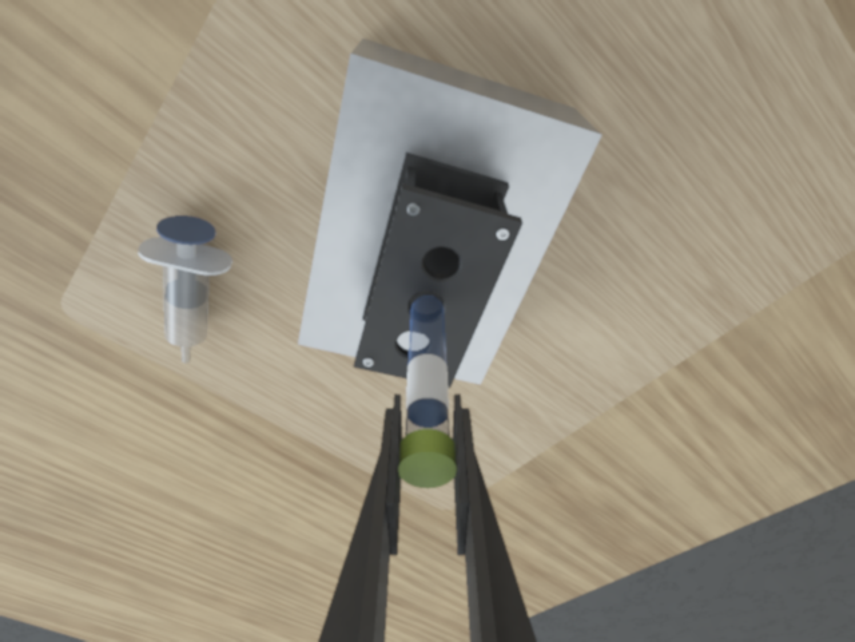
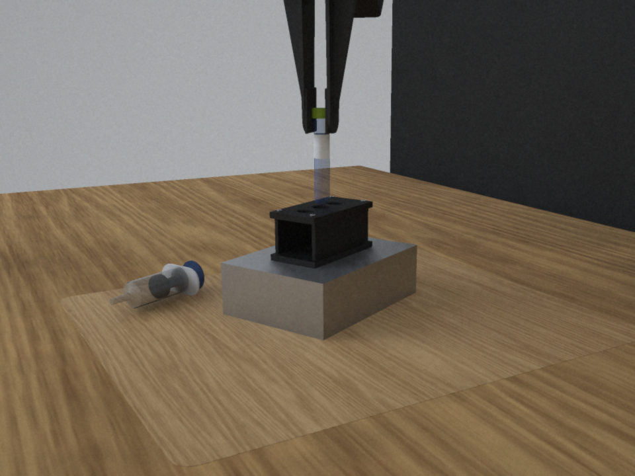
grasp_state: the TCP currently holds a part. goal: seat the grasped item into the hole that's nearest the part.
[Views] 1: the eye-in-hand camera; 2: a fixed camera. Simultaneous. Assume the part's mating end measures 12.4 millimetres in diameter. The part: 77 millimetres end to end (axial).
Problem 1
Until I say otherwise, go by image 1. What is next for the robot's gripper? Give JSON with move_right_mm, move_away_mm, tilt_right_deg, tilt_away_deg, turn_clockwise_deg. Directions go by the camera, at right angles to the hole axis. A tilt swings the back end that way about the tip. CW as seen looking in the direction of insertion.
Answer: {"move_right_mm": -0.3, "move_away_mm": 2.8, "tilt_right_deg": 0, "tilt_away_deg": 0, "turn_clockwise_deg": 0}
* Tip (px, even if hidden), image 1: [427, 303]
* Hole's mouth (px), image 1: [426, 307]
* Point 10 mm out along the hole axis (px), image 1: [426, 322]
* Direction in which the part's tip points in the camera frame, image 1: [0.00, -0.59, 0.81]
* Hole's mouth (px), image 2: [320, 206]
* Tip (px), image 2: [322, 204]
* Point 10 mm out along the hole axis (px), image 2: [320, 194]
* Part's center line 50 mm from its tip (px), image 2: [321, 142]
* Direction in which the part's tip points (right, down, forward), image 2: [0.01, 0.97, 0.23]
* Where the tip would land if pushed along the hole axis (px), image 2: [322, 206]
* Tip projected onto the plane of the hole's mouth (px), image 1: [427, 301]
